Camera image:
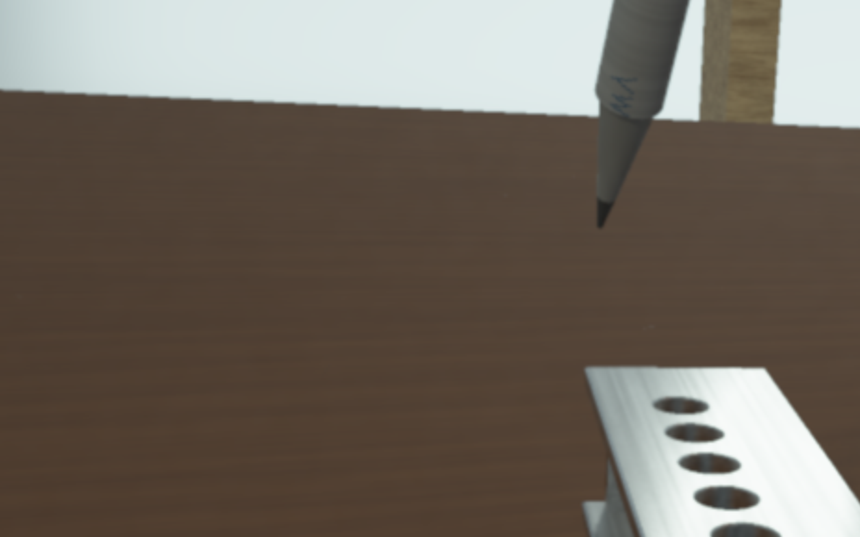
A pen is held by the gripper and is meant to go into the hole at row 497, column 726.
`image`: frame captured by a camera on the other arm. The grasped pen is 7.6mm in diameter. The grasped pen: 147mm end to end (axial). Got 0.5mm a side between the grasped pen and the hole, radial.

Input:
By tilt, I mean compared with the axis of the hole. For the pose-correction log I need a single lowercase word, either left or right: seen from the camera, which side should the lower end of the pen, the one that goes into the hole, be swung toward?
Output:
right
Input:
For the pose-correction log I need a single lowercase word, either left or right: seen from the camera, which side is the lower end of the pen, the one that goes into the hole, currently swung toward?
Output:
left
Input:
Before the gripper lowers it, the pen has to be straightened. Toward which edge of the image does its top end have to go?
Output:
Left
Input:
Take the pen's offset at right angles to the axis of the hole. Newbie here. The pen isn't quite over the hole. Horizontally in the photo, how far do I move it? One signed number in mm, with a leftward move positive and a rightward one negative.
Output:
-17 mm
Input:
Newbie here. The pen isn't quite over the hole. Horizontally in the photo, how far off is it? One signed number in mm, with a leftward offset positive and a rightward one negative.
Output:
+17 mm
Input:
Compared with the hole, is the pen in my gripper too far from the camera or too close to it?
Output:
It's too close to the camera.
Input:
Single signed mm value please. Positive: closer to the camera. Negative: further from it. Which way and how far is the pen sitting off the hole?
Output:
2
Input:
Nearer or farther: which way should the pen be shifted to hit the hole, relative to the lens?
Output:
Farther
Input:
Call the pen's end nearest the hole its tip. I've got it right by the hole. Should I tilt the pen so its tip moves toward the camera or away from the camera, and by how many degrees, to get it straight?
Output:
Tip toward the camera, 26.3°
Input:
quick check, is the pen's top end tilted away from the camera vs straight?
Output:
no
